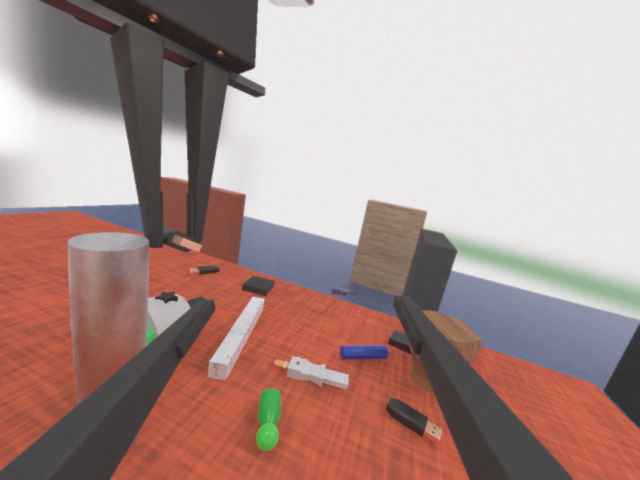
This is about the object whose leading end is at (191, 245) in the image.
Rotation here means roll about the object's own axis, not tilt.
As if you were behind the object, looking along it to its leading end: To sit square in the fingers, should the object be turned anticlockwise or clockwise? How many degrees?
clockwise, 26 degrees

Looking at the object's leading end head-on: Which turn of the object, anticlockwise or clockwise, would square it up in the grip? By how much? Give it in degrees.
anticlockwise, 26 degrees

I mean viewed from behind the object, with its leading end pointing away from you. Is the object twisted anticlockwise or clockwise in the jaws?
anticlockwise

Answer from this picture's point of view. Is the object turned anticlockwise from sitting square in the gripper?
no
